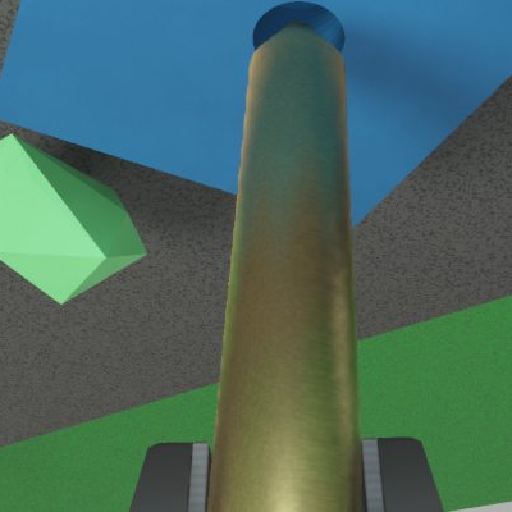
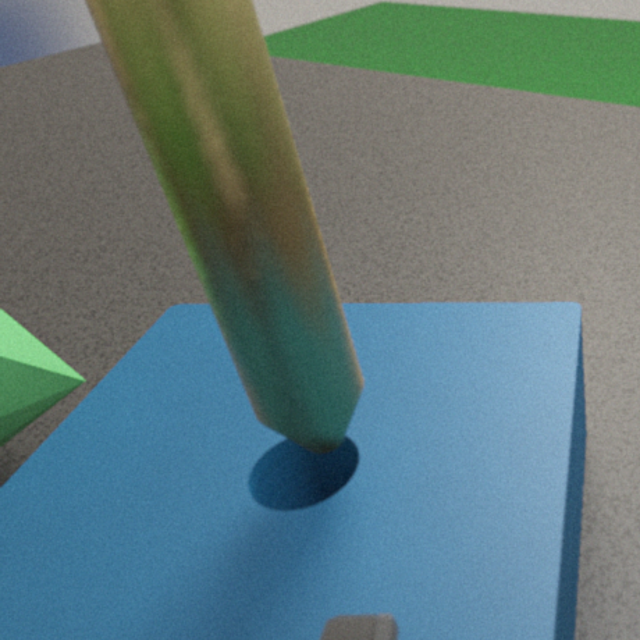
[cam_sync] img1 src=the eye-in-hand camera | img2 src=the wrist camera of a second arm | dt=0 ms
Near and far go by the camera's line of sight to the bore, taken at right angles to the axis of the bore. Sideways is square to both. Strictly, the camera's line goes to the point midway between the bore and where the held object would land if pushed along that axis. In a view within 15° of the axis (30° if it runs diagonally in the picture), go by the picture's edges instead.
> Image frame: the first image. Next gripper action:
Move the held round peg 5.9 mm away from the camera. Then push it straight in.
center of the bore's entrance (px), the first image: (298, 39)
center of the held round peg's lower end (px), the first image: (298, 34)
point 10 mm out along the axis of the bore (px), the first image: (299, 65)
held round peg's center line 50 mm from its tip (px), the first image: (293, 200)
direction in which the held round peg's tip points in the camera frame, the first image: [0.02, -0.76, 0.64]
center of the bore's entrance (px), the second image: (304, 468)
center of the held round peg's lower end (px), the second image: (326, 441)
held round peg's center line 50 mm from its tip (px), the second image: (253, 234)
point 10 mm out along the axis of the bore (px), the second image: (292, 434)
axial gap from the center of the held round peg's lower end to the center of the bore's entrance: 5.1 mm
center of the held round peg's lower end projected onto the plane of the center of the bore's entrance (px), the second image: (331, 458)
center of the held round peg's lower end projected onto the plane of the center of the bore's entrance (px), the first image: (298, 21)
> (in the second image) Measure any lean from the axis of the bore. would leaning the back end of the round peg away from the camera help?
no
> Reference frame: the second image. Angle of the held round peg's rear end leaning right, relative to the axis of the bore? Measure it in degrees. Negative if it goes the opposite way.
-1
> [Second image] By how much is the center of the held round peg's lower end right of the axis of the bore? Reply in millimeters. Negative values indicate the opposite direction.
+5.8
